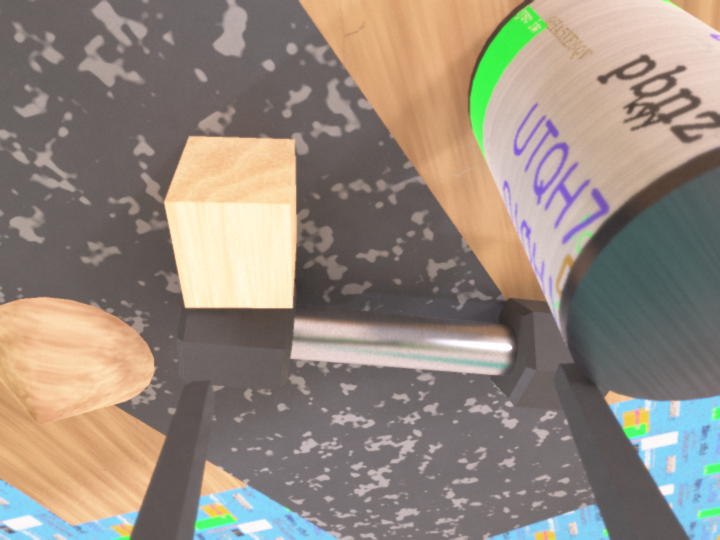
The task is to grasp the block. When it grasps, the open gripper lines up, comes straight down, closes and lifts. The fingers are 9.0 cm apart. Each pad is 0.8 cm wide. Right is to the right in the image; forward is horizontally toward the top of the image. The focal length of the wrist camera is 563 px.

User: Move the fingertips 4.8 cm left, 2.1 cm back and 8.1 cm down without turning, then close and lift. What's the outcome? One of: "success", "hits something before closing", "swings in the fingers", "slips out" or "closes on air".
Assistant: success
